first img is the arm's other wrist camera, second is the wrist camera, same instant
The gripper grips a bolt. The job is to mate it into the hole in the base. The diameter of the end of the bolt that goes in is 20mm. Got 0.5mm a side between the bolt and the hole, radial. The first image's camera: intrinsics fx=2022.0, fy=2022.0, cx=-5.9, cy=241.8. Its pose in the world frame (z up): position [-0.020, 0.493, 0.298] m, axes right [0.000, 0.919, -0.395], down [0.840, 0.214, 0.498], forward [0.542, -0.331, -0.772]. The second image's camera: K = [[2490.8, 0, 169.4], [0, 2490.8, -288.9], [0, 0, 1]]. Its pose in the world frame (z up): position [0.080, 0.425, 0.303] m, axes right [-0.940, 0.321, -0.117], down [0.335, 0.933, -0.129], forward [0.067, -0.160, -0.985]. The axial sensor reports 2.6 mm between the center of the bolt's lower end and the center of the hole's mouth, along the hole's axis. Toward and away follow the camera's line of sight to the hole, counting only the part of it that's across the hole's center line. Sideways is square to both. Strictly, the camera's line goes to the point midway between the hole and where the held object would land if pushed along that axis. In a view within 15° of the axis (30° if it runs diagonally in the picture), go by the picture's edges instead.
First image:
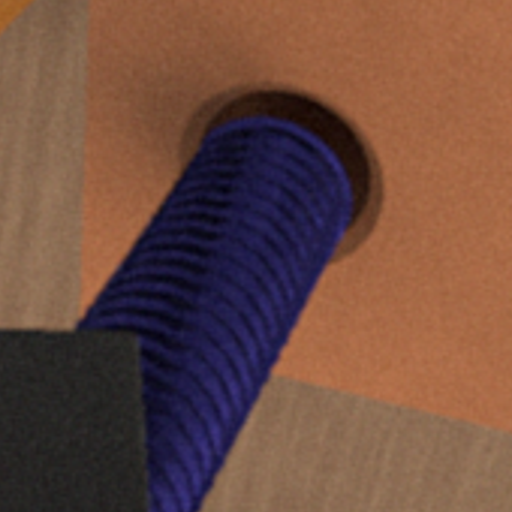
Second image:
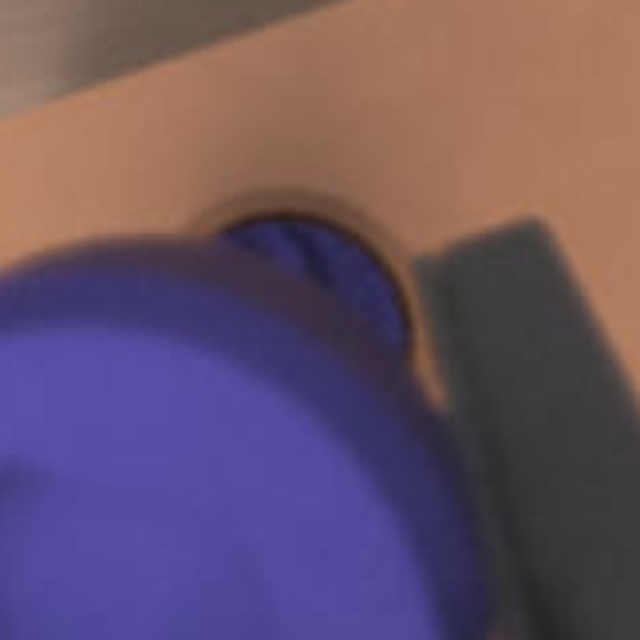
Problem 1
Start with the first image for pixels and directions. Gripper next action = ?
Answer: It's lined up and straight, so push it straight in.
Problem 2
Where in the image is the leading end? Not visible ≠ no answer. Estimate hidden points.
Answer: (272, 188)
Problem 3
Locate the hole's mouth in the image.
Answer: (278, 178)
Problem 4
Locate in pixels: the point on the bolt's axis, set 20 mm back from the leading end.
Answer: (219, 276)
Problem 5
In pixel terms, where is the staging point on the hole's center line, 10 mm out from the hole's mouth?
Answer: (253, 219)
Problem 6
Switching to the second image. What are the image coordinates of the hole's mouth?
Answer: (284, 344)
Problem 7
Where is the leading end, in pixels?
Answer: (282, 347)
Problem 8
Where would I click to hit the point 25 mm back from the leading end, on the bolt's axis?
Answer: (256, 392)
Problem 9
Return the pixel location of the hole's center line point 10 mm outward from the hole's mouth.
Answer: (275, 360)
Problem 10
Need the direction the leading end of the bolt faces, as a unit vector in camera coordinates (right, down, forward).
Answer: [0.12, 0.13, 0.98]
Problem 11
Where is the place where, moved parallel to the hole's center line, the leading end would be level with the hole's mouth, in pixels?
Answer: (284, 343)
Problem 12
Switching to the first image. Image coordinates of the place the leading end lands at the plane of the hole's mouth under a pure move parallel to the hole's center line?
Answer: (278, 177)
